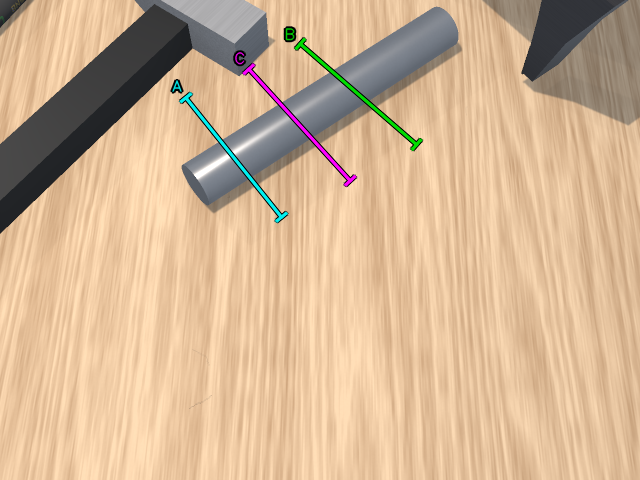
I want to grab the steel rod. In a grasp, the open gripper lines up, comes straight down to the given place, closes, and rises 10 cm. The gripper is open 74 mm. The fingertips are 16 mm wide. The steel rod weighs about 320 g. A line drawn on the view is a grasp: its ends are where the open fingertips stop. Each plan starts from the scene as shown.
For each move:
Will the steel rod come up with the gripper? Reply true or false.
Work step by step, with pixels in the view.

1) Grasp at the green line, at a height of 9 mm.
Open fingertips: (300, 43) and (416, 144)
Way in: clear.
The fingers overlap it by 10 mm from their tips.
Width at the pads: 20 mm
Once gripped, the pads press on it head-on.
Weight: about 320 g
Center of mass: (326, 101), 13 mm horizontally from the middle of where it's gripped
The pads can hold that.
Answer: true

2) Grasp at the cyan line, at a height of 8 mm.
Open fingertips: (185, 97) and (281, 217)
Way in: clear.
The fingers overlap it by 12 mm from their tips.
Width at the pads: 18 mm
Once gripped, the pads press on it head-on.
Weight: about 320 g
Center of mass: (326, 101), 48 mm horizontally from the middle of where it's gripped
The pads can hold that.
Answer: true
